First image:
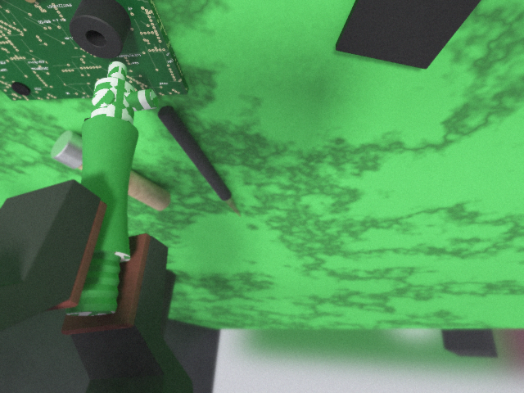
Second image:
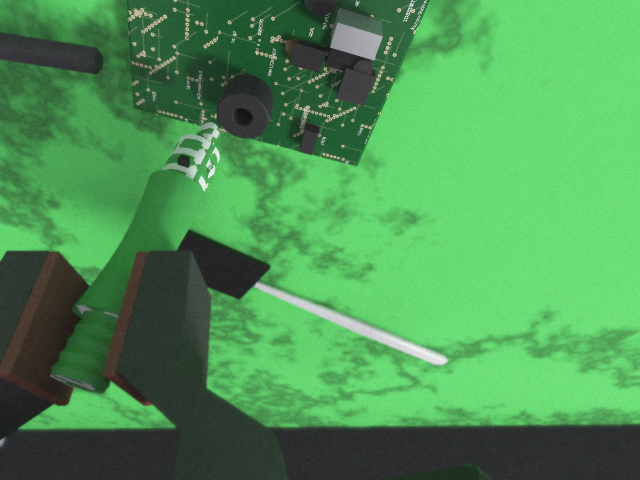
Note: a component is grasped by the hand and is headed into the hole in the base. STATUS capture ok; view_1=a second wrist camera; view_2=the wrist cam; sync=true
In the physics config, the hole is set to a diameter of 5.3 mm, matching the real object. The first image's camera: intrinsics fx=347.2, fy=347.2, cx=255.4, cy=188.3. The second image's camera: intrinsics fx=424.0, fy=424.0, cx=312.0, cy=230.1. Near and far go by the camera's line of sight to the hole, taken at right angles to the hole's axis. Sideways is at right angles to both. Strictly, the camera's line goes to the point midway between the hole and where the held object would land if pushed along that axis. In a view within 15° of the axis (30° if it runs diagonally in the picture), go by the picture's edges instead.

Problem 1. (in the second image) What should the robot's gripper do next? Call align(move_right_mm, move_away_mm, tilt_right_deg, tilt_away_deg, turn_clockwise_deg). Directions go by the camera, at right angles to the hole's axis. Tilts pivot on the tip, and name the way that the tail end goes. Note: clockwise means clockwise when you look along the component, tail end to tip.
align(6.6, -5.1, 4, -10, 0)
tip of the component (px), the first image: (118, 67)
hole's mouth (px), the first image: (96, 39)
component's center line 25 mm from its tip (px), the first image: (110, 140)
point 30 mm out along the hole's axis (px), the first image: (57, 123)
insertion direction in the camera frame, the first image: [0.09, -0.87, 0.48]
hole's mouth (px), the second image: (242, 117)
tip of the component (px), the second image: (210, 128)
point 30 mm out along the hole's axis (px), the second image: (216, 193)
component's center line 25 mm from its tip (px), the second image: (173, 199)
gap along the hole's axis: 3.2 mm
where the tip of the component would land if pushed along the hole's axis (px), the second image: (213, 121)
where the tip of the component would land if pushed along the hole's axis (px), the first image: (121, 59)

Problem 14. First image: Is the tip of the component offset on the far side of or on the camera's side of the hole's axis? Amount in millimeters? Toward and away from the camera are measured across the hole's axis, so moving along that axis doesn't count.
2.8 mm to the far side

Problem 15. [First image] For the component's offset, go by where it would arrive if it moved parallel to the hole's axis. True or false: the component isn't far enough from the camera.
False
